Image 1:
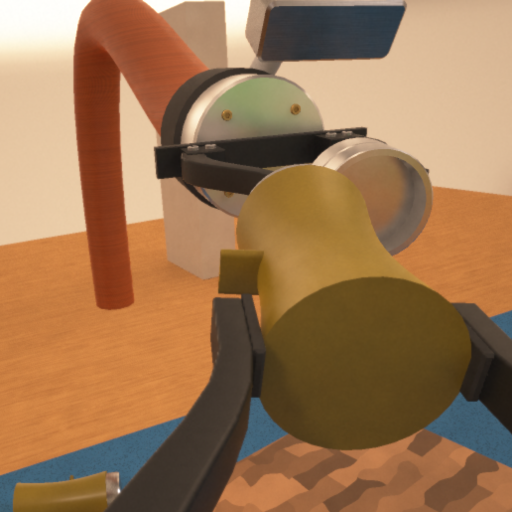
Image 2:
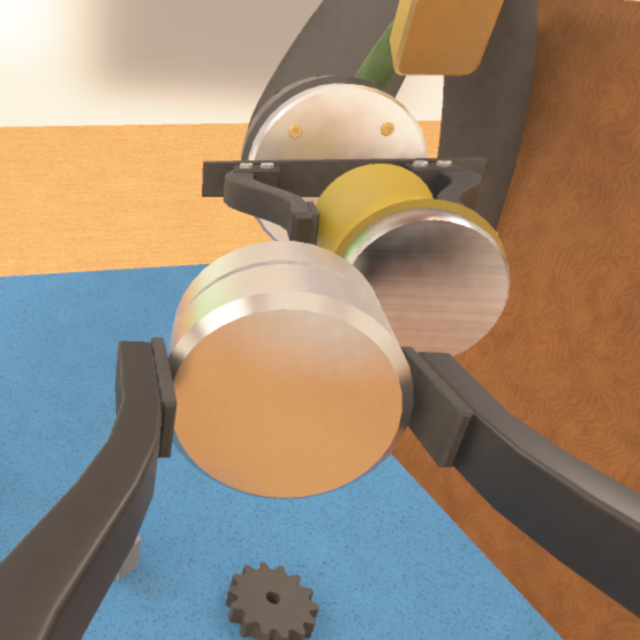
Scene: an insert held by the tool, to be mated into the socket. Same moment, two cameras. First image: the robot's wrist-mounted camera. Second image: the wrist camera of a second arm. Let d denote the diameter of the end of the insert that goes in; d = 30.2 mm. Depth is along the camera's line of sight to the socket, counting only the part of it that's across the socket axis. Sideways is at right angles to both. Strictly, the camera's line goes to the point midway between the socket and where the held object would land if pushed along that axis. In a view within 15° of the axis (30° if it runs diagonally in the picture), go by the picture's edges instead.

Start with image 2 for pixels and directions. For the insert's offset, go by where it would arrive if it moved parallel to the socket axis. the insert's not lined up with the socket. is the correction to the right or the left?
to the left

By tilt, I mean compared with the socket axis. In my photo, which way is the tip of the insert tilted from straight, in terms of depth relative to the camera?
Toward the camera
